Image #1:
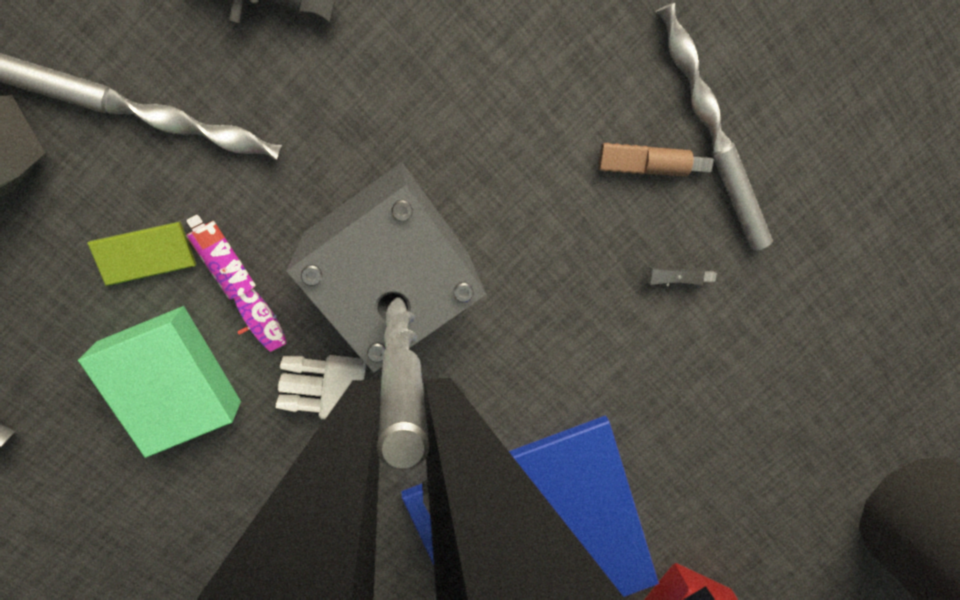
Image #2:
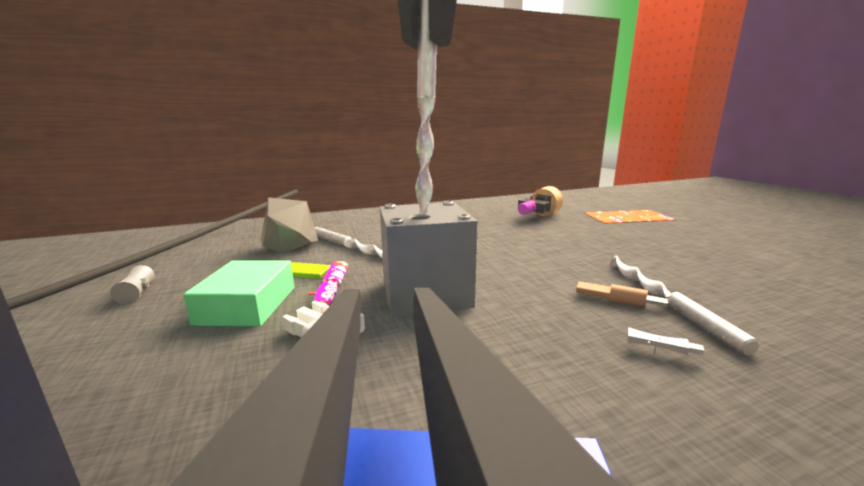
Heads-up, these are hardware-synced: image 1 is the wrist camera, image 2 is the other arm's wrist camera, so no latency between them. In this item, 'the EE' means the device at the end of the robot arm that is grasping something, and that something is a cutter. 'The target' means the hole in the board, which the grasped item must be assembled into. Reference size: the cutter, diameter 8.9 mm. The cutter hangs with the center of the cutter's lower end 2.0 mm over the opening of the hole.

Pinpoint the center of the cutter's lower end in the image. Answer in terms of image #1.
(400, 311)
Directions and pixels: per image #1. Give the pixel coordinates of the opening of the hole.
(392, 308)
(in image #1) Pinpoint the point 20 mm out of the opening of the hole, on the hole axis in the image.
(393, 332)
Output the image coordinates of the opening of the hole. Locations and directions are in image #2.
(419, 217)
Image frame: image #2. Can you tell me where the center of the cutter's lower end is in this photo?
(423, 213)
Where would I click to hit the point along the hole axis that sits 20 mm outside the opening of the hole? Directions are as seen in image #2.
(418, 178)
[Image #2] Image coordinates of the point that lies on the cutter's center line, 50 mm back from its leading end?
(425, 113)
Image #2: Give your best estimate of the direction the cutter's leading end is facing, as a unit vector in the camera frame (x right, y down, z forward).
[-0.03, 0.98, 0.19]
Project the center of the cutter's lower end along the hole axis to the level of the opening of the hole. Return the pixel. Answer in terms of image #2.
(423, 217)
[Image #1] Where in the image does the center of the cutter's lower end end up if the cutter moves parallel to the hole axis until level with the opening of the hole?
(400, 308)
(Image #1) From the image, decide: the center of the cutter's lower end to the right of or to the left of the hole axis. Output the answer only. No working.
Right
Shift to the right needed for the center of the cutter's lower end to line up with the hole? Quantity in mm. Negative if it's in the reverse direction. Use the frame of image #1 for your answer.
-2.3
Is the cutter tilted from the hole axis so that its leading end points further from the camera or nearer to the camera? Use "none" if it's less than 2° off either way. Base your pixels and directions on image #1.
Further
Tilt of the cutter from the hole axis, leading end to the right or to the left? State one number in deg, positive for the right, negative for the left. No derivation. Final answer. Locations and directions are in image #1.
1
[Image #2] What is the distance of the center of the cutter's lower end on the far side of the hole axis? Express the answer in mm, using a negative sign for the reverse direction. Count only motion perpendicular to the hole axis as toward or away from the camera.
-1.2
